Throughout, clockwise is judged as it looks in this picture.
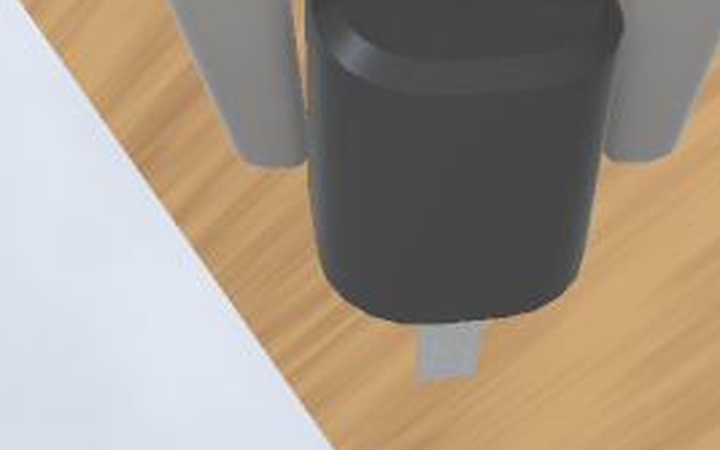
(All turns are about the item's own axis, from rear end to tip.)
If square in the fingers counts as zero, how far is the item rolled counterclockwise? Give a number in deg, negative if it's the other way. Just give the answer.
9.4
